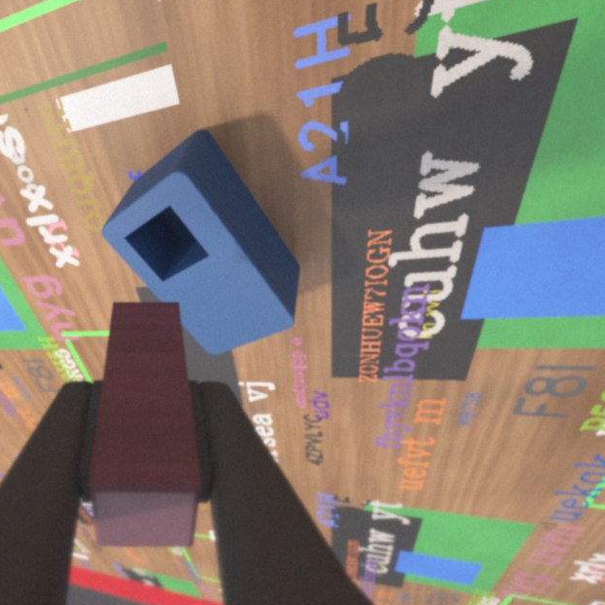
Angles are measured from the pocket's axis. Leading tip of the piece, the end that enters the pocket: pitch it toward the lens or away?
Toward the lens

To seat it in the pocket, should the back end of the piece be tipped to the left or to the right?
left

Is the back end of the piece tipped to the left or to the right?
right

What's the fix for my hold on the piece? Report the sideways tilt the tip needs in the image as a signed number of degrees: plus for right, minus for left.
11.8°

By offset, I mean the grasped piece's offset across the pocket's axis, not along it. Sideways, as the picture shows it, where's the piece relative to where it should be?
Too far right
